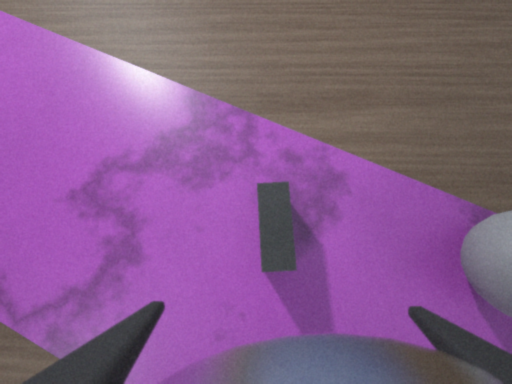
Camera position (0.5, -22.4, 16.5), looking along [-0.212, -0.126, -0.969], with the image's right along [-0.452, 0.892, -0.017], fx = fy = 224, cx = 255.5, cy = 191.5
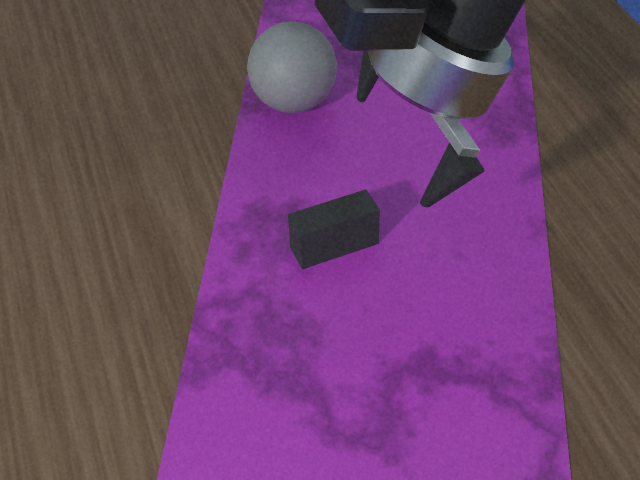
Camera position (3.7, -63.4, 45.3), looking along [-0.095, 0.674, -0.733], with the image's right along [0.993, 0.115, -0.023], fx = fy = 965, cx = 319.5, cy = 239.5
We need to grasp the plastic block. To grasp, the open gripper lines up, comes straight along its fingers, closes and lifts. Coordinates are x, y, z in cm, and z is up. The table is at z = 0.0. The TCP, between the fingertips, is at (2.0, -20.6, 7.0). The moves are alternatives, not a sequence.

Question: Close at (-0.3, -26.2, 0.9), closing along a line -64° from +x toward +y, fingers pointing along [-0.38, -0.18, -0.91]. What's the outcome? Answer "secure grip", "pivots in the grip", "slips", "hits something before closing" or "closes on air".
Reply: hits something before closing

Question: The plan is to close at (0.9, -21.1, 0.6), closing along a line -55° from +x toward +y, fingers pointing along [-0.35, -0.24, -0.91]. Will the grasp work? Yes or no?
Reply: Yes

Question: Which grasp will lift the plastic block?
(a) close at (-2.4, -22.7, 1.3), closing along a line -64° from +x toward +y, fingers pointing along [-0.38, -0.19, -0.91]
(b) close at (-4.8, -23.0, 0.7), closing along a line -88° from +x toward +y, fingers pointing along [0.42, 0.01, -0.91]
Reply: (a)
